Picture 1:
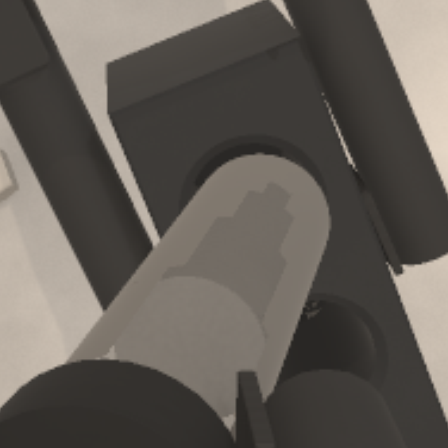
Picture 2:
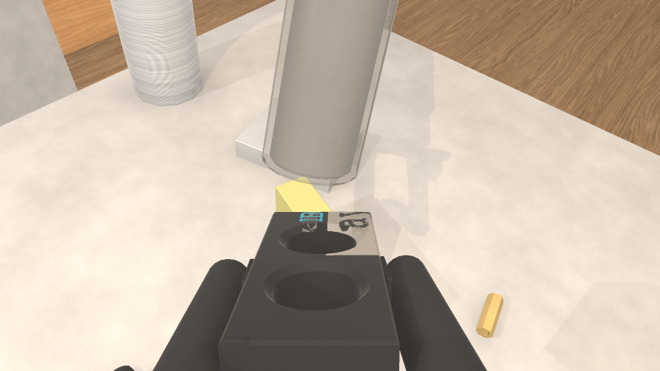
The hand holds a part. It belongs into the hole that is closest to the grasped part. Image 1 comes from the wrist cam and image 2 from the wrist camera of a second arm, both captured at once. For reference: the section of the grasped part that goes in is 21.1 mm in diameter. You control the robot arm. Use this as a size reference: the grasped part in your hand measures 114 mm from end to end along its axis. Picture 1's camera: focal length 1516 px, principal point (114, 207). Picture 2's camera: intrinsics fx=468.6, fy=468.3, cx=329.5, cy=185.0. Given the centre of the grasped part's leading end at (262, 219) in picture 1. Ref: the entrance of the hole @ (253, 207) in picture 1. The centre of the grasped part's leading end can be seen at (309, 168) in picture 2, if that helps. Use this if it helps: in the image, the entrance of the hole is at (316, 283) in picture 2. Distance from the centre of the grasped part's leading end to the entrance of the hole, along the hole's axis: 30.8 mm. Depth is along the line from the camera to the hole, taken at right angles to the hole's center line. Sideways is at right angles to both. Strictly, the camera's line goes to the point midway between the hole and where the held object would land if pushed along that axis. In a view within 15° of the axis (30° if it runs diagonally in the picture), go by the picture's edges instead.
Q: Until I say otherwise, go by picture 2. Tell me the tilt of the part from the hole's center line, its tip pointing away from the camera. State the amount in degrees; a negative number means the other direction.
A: 7
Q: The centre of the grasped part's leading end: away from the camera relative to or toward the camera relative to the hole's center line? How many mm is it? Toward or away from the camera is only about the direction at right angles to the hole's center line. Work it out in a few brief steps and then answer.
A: Picture 2: tip at (309, 168), hole at (316, 283)
Picture 1: tip at (262, 219), hole at (253, 207)
Let g be the gap along the axis, d the offset away from picture 2's camera, and s the offset to the right in picture 2
s ≈ -1.1 mm
In picture 2 it looks 24.6 mm out along the axis: 0.89 g + 0.45 d = 24.6
In picture 1 it looks 2.1 mm out along the axis: 0.28 g + 0.96 d + 0.07 s = 2.1
Solving: g = 31.1 mm, d = -6.8 mm
Final answer: 6.8 mm toward
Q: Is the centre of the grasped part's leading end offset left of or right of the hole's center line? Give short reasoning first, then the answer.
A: Tip at (309, 168), hole at (316, 283)
Gap along the axis ≈ 30.8 mm
Pushed straight in, it lands at (312, 296)
Its miss has a component of 4.6 px left
Scale that way ≈ 4.14 px/mm
Offset = 4.6 / 4.14 = 1.1 mm
Final answer: left
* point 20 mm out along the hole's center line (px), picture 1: (265, 239)
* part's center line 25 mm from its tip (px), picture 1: (238, 262)
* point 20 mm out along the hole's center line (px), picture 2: (314, 206)
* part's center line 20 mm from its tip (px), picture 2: (327, 76)
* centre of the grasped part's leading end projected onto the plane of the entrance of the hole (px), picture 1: (243, 172)
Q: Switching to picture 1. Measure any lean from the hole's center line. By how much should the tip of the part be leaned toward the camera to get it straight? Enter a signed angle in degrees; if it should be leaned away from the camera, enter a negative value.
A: 6°
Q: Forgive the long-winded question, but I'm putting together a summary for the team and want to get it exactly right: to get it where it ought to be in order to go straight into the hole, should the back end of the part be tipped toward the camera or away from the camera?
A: Away
